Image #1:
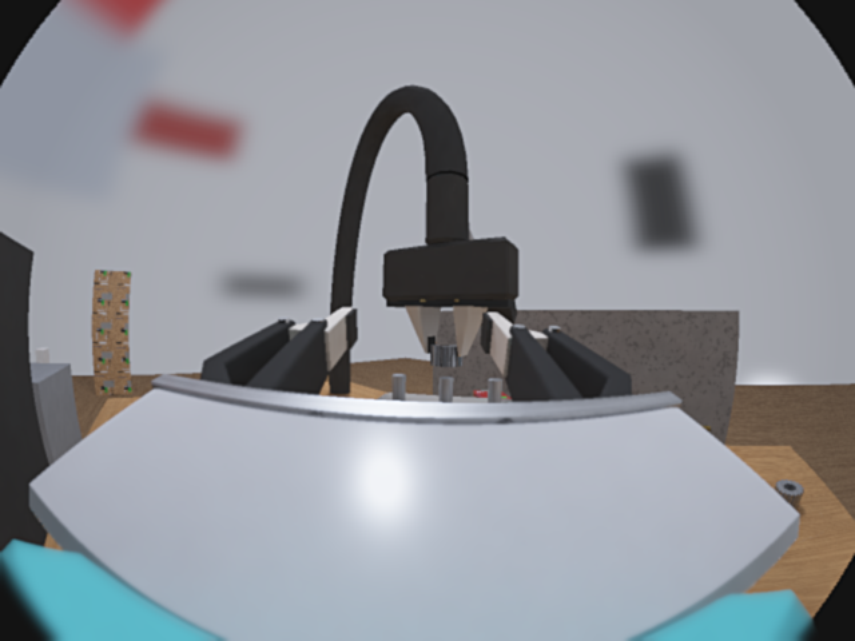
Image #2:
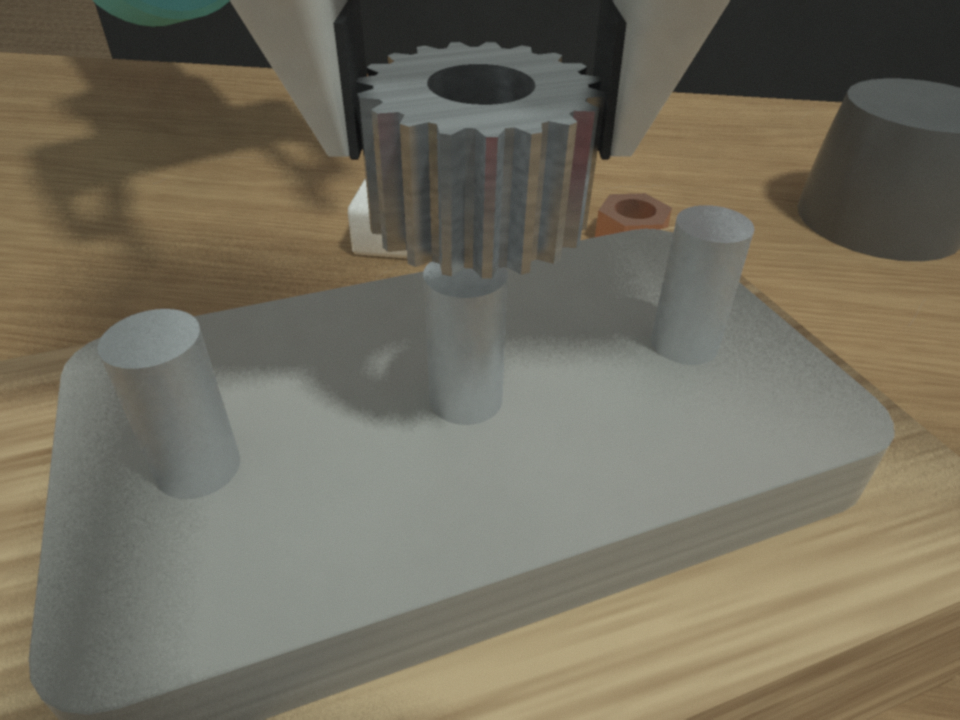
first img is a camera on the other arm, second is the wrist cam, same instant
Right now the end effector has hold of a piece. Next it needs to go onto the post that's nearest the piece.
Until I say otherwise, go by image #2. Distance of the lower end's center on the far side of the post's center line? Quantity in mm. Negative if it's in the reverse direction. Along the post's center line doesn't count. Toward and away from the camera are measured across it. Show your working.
Image #2: lower end at [478, 215], post at [465, 273]
Image #1: lower end at [446, 365], post at [446, 377]
Let g be the gap along the axis, d the offset away from image #2's camera, and s the offset to the right in image #2
s ≈ 1.8 mm
In image #2 it looks 8.0 mm out along the axis: 0.84 g + 0.55 d - 0.01 s = 8.0
In image #1 it looks 11.5 mm out along the axis: 0.98 g - 0.16 d + 0.08 s = 11.5
Solving: g = 11.2 mm, d = -2.5 mm
Answer: -2.5

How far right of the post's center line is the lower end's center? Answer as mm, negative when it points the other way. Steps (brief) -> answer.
Lower end at [478, 215], post at [465, 273]
Gap along the axis ≈ 11.1 mm
Pushed straight on, it lands at [477, 282]
Its miss has a component of 12.0 px right
Scale that way ≈ 6.7 px/mm
Offset = 12.0 / 6.7 = 1.8 mm
Answer: 1.8

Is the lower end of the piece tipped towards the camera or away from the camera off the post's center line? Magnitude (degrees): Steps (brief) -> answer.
If it were straight, the piece would be seen about 61° from end-on
It's seen about 60° from end-on
Its tail end leans 61 - 60 = 1° towards the camera, so its lower end points away from the camera
Answer: Away, 1°

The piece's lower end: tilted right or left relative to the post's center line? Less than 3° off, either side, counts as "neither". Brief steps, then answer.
Lower end at [478, 215]
10 mm back along its center line: [479, 146]
If it were straight, that would be at [478, 145]
The difference has a component of 1.1 px right
At about 7.8 px/mm, that's 1.1 / 7.8 = 0.1 mm
Its tail end leans asin(0.1 / 10) = 1° that way, so its lower end points left
Answer: neither
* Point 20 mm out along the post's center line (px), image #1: [446, 356]
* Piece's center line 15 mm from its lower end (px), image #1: [446, 349]
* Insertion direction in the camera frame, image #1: [-0.02, 1.00, -0.01]
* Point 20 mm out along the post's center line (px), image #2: [464, 145]
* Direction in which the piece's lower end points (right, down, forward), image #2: [-0.02, 0.74, 0.67]
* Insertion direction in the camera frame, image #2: [-0.01, 0.76, 0.65]
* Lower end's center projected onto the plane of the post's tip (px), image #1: [445, 377]

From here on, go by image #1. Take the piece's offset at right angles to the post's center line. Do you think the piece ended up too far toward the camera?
No
